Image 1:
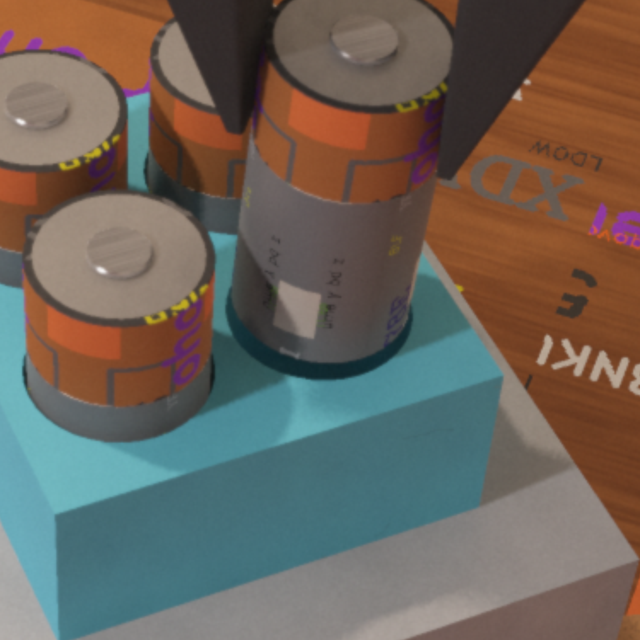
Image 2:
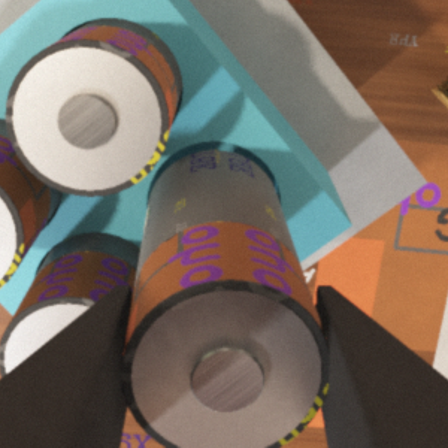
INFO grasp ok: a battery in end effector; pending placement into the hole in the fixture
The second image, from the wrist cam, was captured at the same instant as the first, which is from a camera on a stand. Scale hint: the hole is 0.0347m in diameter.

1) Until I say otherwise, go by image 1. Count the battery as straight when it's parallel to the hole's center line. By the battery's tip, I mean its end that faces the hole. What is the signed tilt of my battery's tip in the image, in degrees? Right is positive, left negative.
-3°
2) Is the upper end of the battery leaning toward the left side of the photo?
No
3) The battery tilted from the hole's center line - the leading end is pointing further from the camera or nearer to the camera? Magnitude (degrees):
0°
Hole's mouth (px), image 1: (319, 310)
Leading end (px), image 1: (320, 296)
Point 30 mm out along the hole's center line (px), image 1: (330, 192)
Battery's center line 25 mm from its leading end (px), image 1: (336, 199)
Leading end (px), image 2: (213, 211)
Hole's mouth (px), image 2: (214, 205)
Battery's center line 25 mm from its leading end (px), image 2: (217, 261)
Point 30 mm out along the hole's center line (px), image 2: (211, 263)
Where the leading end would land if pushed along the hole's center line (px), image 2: (213, 205)
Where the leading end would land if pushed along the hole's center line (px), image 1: (318, 310)
